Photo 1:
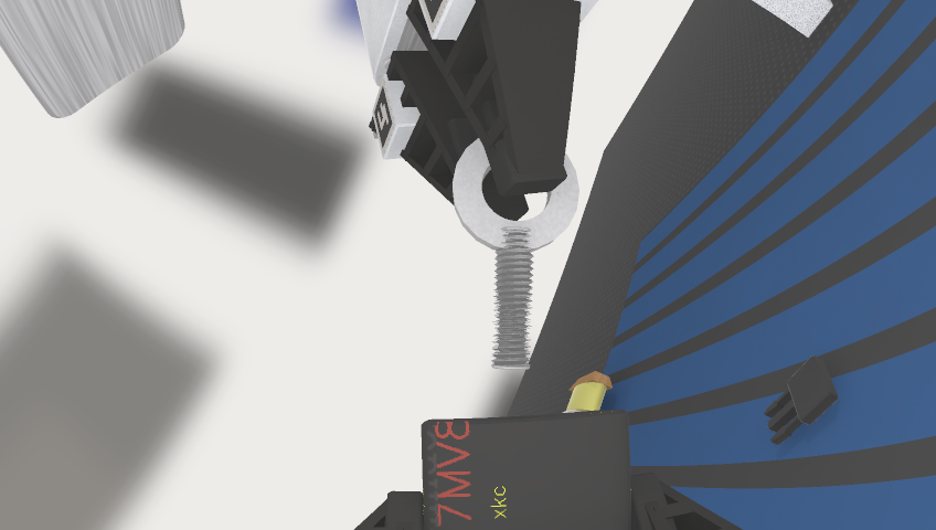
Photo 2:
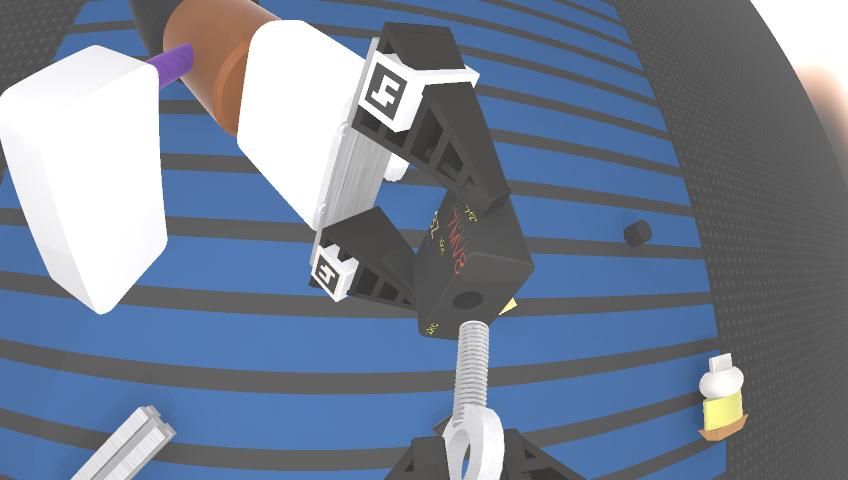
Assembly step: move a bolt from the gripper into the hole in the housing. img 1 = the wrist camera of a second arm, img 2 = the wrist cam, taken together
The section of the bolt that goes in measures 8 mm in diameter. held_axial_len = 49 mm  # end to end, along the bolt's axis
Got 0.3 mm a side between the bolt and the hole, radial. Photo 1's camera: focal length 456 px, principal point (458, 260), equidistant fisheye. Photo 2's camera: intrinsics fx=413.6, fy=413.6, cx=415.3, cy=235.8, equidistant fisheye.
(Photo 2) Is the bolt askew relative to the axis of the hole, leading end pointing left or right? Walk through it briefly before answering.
Leading end at (474, 328)
30 mm back along its center line: (467, 436)
If it were straight, that would be at (492, 435)
The difference has a component of 24.9 px left
At about 4.45 px/mm, that's 24.9 / 4.45 = 5.6 mm
Its tail end leans asin(5.6 / 30) = 11° that way, so its leading end points right
Final answer: right

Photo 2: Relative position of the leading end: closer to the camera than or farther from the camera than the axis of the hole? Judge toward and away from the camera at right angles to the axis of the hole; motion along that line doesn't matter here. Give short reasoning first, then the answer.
Photo 2: leading end at (474, 328), hole at (468, 301)
Photo 1: leading end at (510, 368), hole at (519, 417)
Let g be the gap along the axis, d the offset away from photo 2's camera, and s the offset to the right in photo 2
s ≈ 0.4 mm
In photo 2 it looks 7.2 mm out along the axis: 0.81 g + 0.59 d = 7.2
In photo 1 it looks -1.3 mm across the axis (right is positive): 0.78 d - 0.63 s = -1.3
Solving: g = 9.9 mm, d = -1.3 mm
Final answer: closer
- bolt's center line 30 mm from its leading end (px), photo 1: (515, 218)
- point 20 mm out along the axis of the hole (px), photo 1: (514, 318)
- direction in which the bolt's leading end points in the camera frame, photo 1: [-0.04, 0.99, -0.14]
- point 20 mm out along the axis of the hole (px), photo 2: (479, 364)
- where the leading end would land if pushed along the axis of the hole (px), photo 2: (468, 298)
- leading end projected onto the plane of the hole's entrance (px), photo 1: (512, 418)
